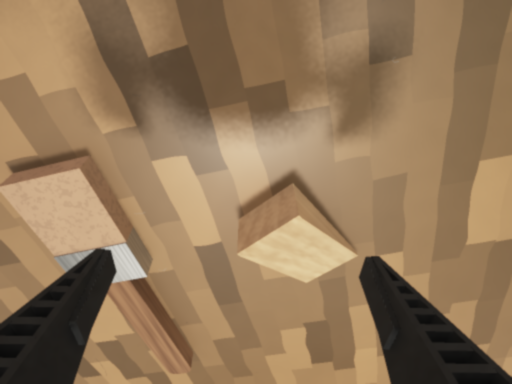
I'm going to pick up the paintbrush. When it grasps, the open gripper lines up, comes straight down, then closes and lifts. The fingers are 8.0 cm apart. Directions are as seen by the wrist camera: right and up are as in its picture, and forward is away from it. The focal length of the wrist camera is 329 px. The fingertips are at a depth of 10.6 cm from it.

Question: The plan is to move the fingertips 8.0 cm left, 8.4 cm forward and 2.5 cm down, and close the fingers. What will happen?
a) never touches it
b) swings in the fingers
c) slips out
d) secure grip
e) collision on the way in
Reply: d

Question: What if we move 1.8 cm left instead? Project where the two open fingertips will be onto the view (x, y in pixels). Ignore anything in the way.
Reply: (59, 260) and (307, 266)

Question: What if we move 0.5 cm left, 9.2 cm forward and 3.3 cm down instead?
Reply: (172, 283) and (305, 286)

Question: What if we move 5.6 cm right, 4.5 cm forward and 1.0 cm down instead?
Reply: (279, 262) and (451, 267)

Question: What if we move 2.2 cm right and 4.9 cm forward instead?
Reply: (207, 238) and (374, 243)
